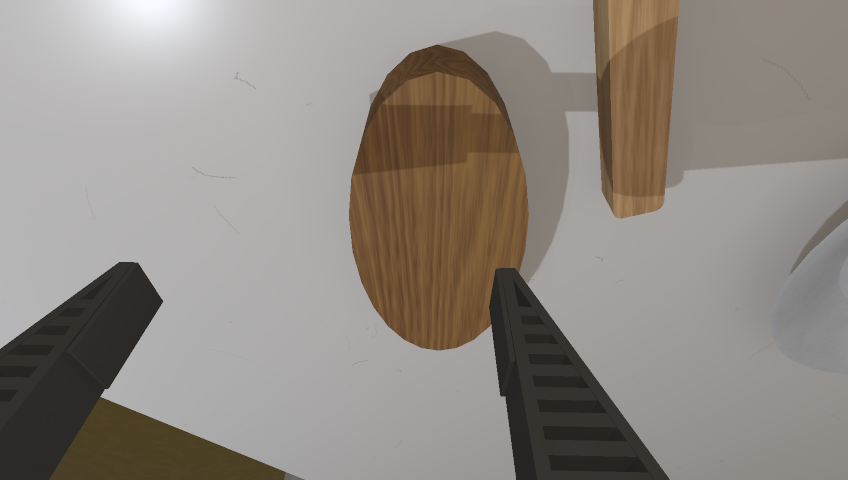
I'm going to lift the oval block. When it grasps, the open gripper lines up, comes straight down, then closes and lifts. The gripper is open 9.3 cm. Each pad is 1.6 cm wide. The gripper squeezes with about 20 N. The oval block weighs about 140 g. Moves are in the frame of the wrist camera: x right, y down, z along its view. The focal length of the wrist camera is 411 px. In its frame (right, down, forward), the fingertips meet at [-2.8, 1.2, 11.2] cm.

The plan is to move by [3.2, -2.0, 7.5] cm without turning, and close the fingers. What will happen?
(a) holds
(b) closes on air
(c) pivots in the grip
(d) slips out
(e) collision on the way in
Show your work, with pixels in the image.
Open fingertips: [331, 221] and [535, 224]
Their height above the table: 1.2 cm
Way in: clear.
The fingers overlap it by 1.5 cm from their tips.
Width at the pads: 7.4 cm
Once gripped, the pads press on it head-on.
Weight: about 140 g
Center of mass: [438, 231], 0.3 cm horizontally from the middle of where it's gripped
The pads can hold that.
Answer: a
